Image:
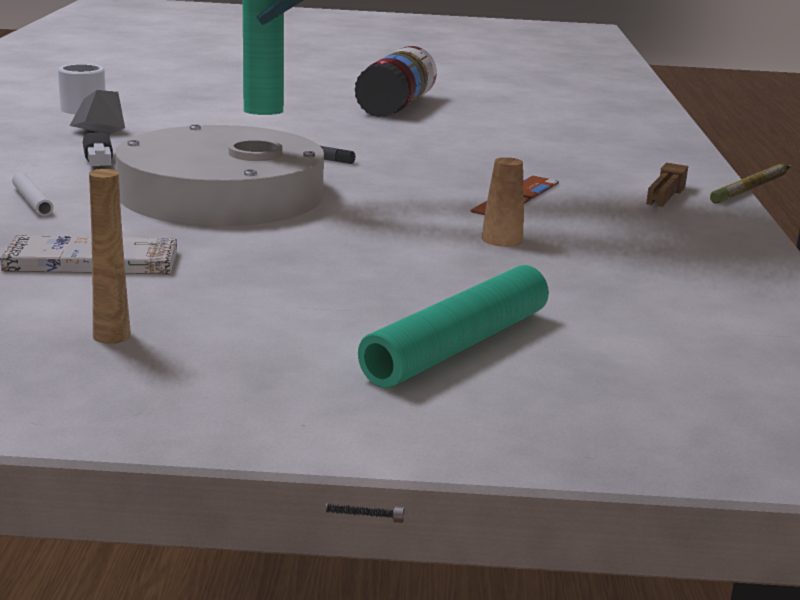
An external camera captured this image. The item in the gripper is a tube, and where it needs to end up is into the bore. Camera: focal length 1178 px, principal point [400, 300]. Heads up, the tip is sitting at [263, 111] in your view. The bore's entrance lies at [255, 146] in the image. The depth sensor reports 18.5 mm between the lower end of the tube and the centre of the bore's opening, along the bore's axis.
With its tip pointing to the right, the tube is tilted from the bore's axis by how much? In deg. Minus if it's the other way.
0

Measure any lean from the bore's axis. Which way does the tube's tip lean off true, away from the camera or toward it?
Toward

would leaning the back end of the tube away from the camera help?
no
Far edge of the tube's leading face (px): [263, 107]
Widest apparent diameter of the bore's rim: 44 px
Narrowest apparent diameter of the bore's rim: 11 px
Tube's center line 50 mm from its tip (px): [263, 12]
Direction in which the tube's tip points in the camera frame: [-0.04, 0.94, 0.33]
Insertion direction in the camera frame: [-0.05, 0.92, 0.38]
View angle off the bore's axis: 75°
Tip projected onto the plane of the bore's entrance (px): [263, 146]
